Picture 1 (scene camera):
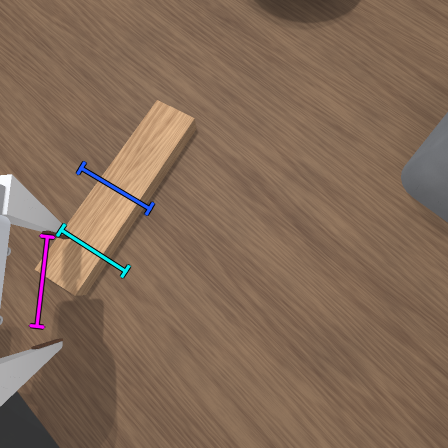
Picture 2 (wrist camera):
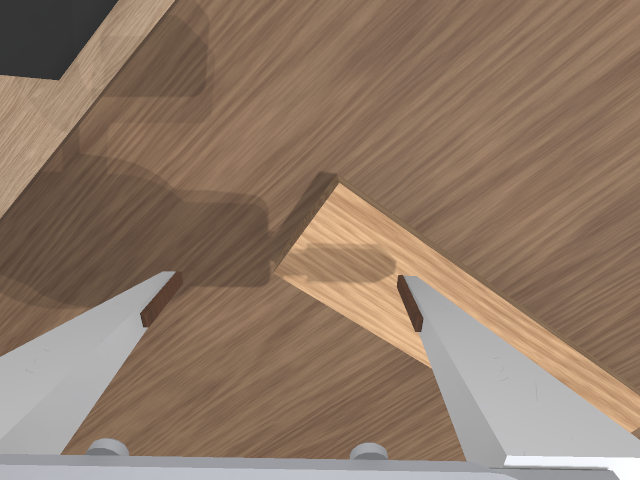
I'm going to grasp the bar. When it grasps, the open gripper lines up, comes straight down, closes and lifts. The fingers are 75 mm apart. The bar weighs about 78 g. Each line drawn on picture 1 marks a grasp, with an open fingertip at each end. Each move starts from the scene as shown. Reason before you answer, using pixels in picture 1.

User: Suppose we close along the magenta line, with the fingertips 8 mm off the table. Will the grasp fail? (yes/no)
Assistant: Open fingertips: (47, 236) and (36, 326)
Way in: clear.
The fingers overlap it by 8 mm from their tips.
They only catch its edge, so the first finger pushes it aside.
Answer: yes

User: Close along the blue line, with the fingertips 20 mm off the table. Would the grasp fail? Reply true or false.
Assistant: Open fingertips: (81, 168) and (149, 208)
Way in: clear.
Between the pads: nothing. They close 4 mm short of it.
Answer: true
